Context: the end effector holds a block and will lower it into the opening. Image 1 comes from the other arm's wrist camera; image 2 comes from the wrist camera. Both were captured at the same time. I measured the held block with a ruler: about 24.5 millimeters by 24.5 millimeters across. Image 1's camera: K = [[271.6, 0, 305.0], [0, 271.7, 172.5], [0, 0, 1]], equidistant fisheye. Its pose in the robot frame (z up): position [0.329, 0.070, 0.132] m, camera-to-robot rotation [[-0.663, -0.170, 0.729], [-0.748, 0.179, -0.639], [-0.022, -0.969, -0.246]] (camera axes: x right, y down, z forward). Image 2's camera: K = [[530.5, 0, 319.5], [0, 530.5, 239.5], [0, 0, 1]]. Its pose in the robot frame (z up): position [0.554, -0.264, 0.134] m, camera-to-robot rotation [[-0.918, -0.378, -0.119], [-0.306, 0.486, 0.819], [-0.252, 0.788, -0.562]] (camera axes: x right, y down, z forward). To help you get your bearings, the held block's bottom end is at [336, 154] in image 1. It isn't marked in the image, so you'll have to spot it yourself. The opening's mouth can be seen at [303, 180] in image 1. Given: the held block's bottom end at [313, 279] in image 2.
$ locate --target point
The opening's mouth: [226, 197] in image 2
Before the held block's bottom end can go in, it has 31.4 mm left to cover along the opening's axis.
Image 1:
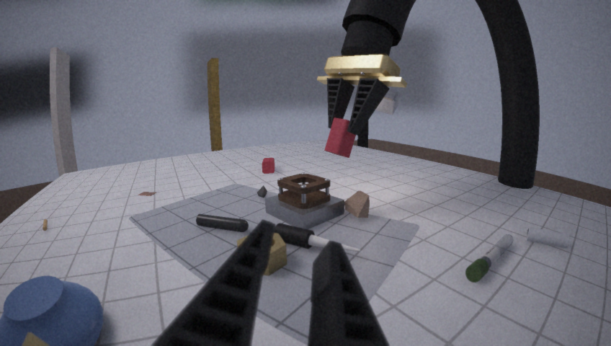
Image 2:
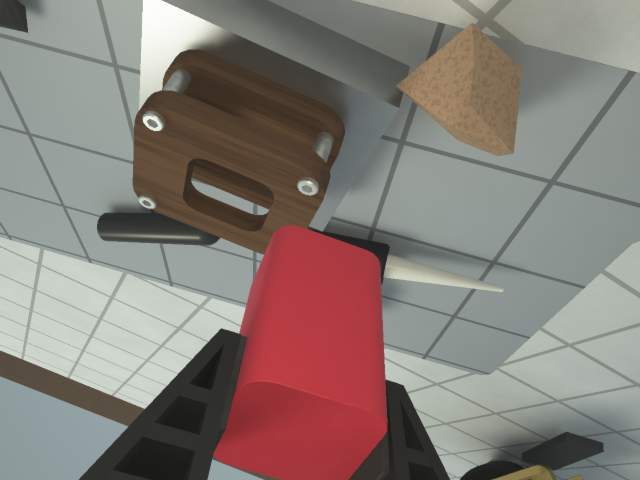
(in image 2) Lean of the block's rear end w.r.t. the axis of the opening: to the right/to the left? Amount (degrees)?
Right, 4.4 deg

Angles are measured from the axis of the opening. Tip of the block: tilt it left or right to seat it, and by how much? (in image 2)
Right by 4.4°

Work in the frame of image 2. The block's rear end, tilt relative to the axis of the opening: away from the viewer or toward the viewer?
Toward

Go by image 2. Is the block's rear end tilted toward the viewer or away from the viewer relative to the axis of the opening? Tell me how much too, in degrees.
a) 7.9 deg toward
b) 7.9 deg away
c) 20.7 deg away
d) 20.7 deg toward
d

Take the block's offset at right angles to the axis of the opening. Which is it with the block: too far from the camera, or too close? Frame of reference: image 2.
Too close to the camera, 28.2 mm.

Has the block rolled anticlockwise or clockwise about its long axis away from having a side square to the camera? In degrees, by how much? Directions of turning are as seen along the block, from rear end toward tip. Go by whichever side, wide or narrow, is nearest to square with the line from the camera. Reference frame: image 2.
Clockwise, 16.1 deg
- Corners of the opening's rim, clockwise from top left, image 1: [288, 180], [304, 176], [318, 180], [302, 185]
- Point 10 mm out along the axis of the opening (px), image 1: [303, 172]
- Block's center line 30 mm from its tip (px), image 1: [344, 129]
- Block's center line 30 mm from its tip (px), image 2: [301, 389]
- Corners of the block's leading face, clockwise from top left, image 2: [279, 218], [387, 257], [343, 331], [245, 299]
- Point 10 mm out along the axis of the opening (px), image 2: [214, 223]
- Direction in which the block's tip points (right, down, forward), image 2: [0.06, -0.59, 0.81]
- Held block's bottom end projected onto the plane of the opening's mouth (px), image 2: [345, 176]
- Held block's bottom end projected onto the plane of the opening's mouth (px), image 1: [336, 180]

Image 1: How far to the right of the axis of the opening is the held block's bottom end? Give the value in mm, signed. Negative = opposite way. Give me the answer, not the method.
39.6

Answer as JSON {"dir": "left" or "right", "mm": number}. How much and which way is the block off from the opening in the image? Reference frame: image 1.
{"dir": "right", "mm": 39.6}
